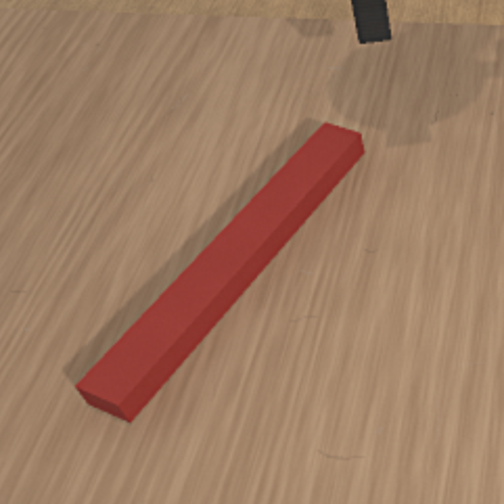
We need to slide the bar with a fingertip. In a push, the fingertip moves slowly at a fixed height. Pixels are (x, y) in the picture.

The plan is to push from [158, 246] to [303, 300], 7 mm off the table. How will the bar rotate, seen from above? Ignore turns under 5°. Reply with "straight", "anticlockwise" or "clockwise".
anticlockwise
